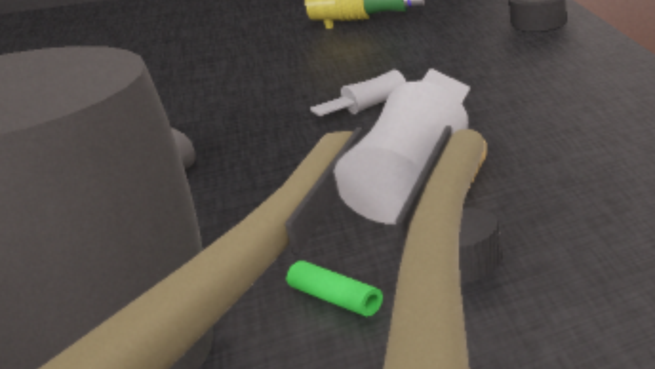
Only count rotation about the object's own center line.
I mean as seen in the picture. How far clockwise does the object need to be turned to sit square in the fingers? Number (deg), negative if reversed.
-30
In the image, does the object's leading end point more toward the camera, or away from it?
Away
